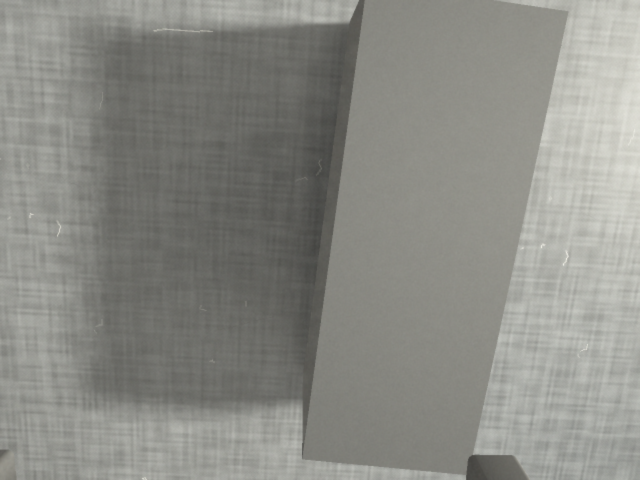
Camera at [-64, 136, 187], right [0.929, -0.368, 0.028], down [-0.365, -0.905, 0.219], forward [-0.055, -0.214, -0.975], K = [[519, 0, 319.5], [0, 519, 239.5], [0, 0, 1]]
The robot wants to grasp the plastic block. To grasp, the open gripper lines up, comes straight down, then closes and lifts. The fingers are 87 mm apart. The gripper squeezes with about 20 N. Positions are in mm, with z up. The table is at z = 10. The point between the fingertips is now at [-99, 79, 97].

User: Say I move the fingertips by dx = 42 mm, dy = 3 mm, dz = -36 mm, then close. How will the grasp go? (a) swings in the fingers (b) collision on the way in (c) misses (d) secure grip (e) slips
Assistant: c

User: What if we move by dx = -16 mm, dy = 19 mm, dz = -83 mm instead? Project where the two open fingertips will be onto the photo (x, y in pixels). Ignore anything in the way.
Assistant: [79, 280] and [333, 286]

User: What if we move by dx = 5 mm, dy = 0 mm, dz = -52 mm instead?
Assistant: [131, 344] and [429, 349]

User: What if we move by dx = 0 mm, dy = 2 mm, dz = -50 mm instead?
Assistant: [108, 348] and [411, 353]

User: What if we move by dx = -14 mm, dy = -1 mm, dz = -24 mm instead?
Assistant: [20, 428] and [383, 432]

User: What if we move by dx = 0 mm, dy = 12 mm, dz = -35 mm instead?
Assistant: [67, 339] and [409, 345]
